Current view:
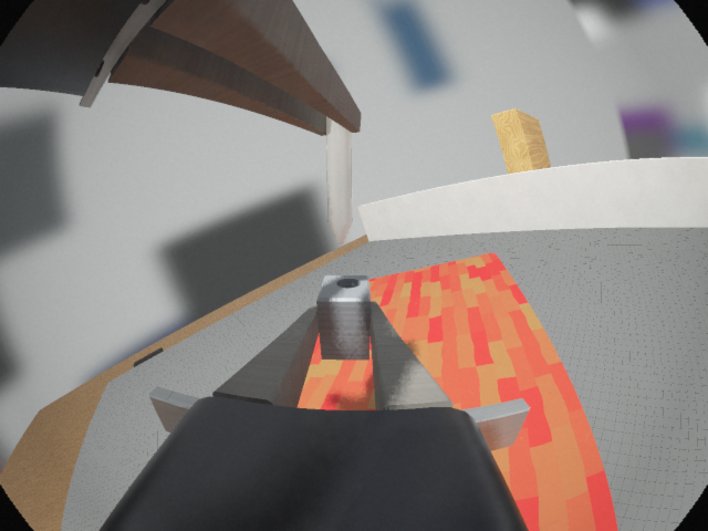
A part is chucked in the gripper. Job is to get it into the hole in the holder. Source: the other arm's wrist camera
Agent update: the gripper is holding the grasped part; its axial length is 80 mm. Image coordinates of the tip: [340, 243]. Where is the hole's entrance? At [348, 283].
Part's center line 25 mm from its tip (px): [339, 197]
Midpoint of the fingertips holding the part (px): [341, 125]
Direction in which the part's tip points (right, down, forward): [0.01, 0.94, 0.33]
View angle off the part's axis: 75.3°
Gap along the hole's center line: 27 mm
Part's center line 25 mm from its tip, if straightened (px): [339, 197]
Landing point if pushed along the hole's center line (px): [341, 289]
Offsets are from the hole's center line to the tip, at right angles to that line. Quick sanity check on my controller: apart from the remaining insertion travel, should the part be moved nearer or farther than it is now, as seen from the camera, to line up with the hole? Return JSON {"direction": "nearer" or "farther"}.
{"direction": "farther"}
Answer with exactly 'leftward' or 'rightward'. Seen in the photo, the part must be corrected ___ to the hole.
rightward
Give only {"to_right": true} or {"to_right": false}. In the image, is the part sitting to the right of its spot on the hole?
{"to_right": false}
